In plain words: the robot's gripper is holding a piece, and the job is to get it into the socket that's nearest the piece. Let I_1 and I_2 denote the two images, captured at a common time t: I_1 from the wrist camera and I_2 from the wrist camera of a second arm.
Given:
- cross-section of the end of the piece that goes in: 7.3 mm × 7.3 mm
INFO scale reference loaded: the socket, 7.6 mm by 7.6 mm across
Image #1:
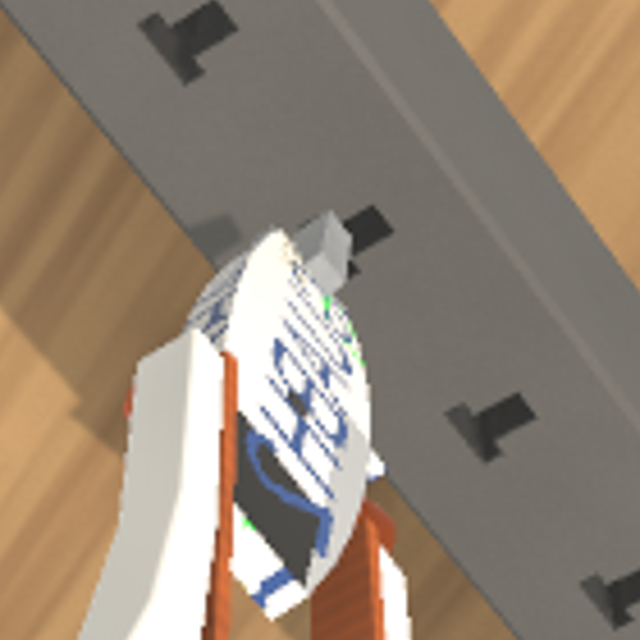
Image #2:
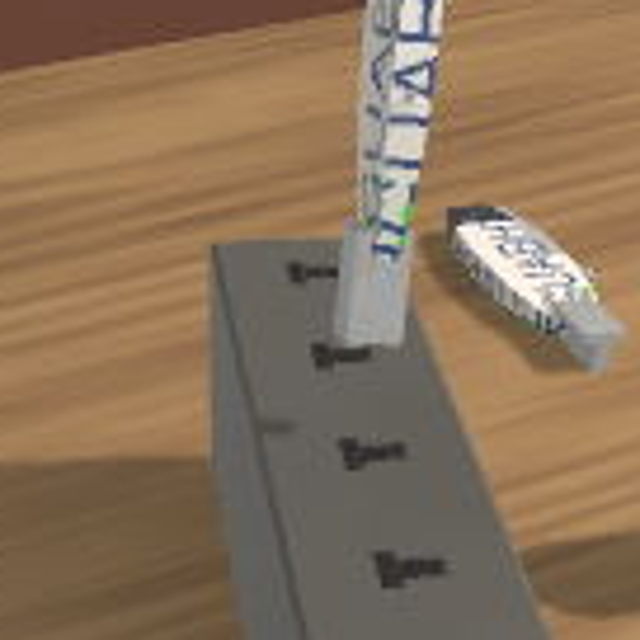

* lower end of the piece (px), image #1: [309, 244]
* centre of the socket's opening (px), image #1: [351, 237]
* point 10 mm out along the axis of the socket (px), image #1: [351, 293]
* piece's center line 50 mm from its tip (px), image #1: [261, 464]
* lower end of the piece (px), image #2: [369, 341]
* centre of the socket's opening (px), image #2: [374, 452]
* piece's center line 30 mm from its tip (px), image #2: [394, 90]
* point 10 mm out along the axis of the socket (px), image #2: [376, 377]
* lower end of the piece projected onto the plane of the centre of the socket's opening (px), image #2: [366, 424]
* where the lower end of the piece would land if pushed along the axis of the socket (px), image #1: [311, 183]
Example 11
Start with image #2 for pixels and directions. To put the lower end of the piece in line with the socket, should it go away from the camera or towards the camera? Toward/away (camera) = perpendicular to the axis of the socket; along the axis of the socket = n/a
towards
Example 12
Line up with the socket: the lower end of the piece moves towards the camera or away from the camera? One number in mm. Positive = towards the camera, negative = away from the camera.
7.2
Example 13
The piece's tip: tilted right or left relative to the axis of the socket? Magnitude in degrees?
left, 4 deg
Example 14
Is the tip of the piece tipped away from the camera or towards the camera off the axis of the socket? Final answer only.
towards
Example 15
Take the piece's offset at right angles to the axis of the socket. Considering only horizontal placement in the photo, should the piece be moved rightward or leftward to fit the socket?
It should be moved rightward.
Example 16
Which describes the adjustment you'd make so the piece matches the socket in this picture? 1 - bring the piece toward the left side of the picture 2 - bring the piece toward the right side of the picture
2
